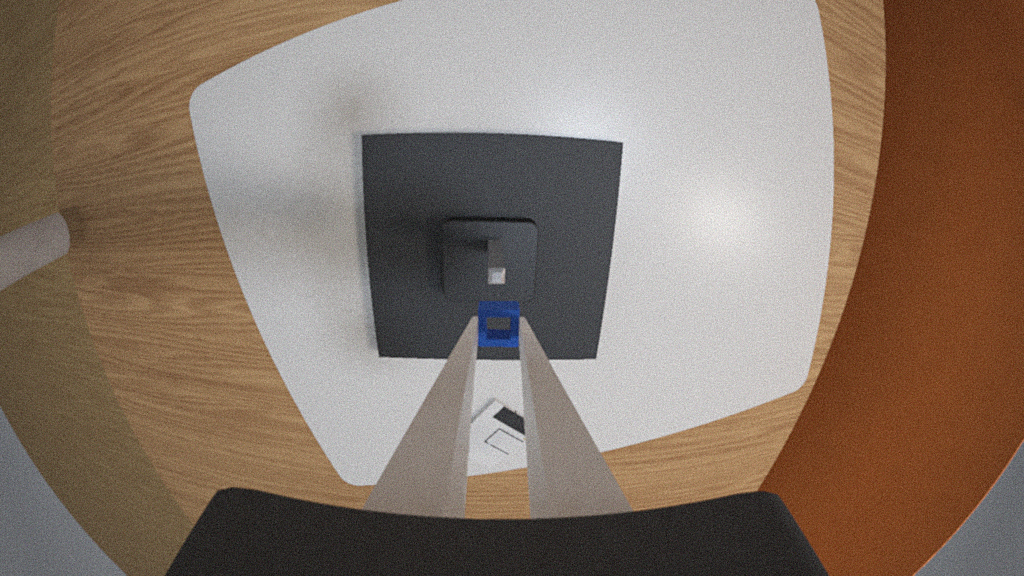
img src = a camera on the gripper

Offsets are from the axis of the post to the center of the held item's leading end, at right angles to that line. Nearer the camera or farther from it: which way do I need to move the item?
Nearer the camera.
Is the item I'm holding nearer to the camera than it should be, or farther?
It's farther than it should be.
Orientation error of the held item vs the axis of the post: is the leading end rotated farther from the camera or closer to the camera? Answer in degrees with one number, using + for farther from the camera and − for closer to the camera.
2.4
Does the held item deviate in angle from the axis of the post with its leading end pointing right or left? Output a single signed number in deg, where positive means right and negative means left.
1.7
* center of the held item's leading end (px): x=498, y=318
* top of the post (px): x=496, y=277
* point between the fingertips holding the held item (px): x=498, y=323
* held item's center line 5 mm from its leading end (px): x=498, y=324
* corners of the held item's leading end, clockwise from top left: x=479, y=300, x=518, y=300, x=517, y=336, x=479, y=335
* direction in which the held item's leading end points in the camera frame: [-0.03, -0.35, 0.94]
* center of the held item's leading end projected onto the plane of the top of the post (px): x=496, y=280
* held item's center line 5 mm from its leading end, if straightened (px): x=499, y=324
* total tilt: 2.9°
